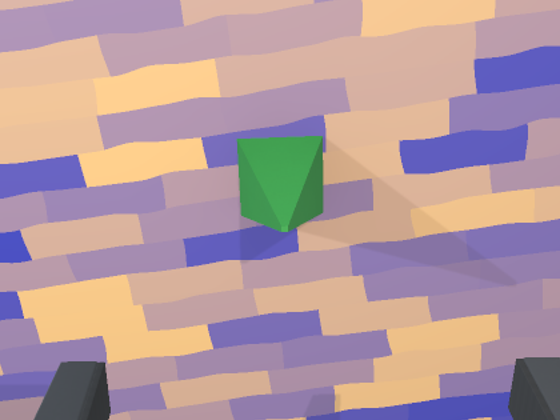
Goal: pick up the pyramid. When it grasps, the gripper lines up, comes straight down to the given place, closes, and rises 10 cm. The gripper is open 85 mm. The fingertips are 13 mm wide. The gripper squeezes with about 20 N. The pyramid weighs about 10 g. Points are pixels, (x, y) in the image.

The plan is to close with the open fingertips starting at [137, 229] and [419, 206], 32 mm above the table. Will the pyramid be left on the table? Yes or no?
No
